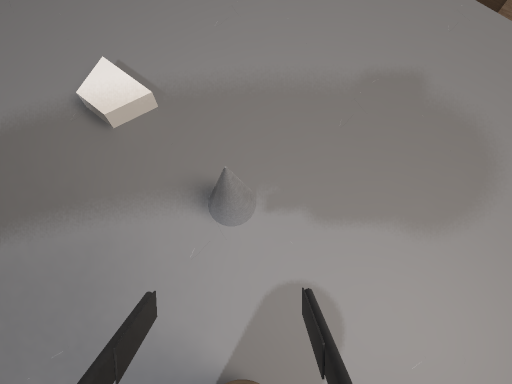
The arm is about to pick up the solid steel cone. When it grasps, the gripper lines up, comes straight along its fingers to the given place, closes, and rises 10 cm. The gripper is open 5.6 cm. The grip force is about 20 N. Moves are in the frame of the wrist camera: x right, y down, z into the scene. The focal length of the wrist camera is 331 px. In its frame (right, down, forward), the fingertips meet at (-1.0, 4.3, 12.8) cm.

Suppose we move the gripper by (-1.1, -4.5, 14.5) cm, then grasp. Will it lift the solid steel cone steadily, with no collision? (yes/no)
yes
